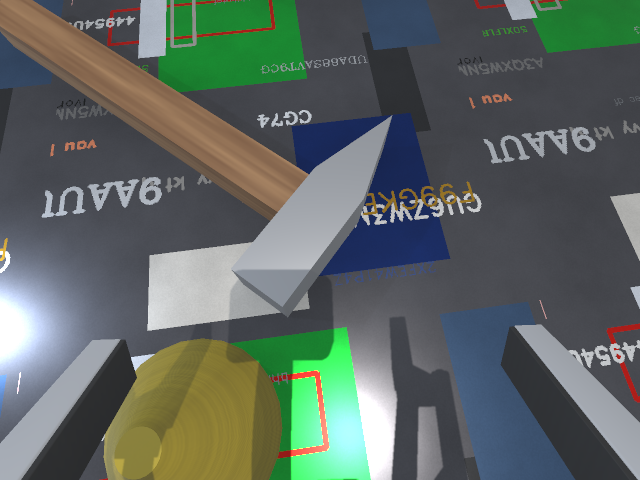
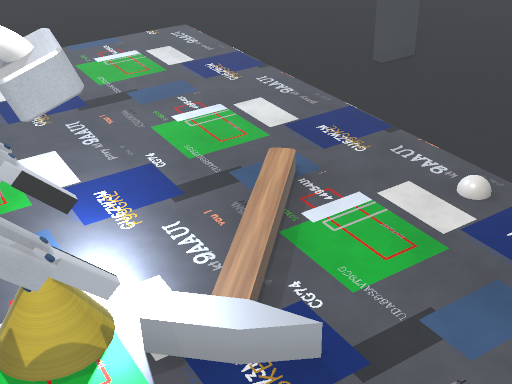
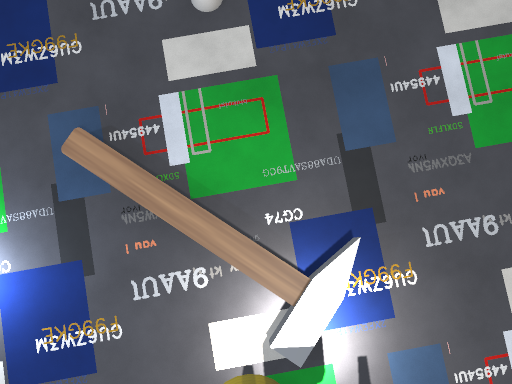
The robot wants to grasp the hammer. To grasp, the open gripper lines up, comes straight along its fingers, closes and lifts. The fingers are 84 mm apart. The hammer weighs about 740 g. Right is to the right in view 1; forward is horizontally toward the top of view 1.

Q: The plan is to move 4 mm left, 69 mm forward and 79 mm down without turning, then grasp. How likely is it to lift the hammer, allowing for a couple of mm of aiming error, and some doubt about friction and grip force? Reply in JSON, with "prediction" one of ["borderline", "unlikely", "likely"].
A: {"prediction": "unlikely"}

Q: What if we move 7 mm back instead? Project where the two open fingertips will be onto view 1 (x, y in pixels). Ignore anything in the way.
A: [125, 393] and [510, 379]

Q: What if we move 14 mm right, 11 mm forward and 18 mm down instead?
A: [220, 320] and [519, 310]

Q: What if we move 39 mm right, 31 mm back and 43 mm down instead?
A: [311, 474] and [584, 463]

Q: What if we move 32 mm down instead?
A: [182, 363] and [455, 354]
